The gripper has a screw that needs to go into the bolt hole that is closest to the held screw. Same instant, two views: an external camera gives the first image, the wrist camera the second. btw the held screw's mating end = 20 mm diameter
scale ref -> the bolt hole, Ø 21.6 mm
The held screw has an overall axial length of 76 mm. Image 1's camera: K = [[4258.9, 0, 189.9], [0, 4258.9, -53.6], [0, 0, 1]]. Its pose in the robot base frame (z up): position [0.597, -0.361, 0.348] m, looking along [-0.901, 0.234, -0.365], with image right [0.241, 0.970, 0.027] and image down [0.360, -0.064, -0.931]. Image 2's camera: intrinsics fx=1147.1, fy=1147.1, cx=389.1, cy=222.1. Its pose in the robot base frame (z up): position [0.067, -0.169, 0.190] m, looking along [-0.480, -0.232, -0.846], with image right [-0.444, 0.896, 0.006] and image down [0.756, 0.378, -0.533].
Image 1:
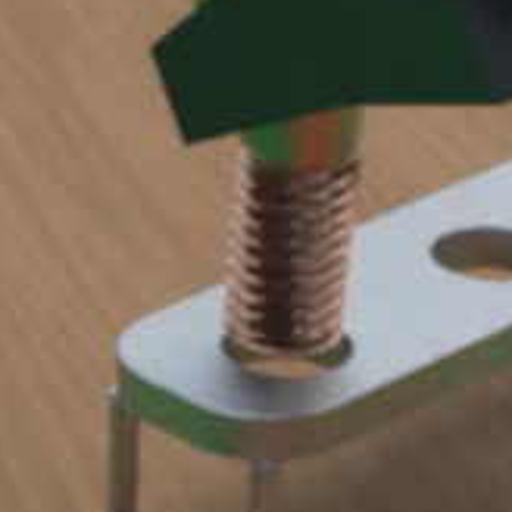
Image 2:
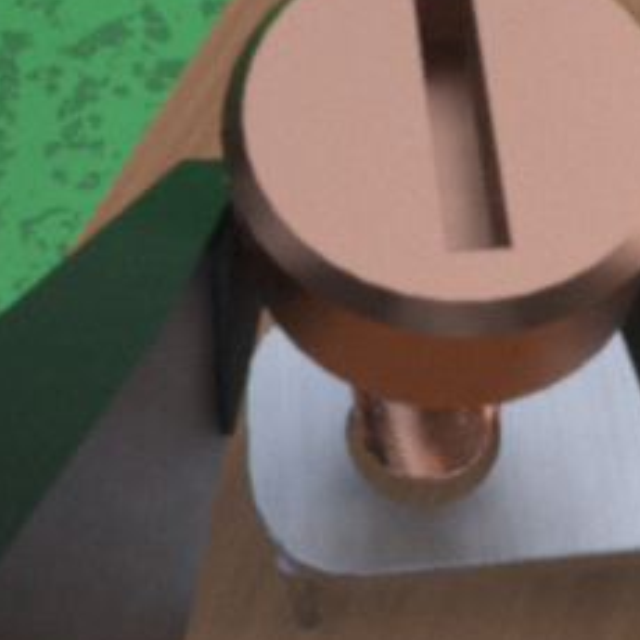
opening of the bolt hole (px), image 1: [287, 345]
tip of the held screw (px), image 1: [281, 330]
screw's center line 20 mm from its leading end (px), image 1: [292, 220]
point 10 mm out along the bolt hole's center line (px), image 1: [289, 289]
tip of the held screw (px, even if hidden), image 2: [424, 413]
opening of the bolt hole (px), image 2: [423, 430]
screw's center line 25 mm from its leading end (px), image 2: [432, 345]
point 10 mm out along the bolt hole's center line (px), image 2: [425, 401]
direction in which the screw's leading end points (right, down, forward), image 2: [-0.01, 0.47, 0.88]
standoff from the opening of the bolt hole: 2 mm
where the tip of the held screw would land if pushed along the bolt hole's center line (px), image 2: [424, 419]
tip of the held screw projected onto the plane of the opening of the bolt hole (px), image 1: [281, 341]

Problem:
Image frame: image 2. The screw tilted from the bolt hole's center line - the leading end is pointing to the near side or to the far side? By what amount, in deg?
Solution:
4.3° to the far side

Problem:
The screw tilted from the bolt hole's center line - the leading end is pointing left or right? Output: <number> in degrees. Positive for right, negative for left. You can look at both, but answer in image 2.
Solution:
-0.5

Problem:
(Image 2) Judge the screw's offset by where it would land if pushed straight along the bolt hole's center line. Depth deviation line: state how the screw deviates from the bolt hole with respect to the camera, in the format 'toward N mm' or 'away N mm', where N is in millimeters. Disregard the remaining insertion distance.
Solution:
away 2 mm
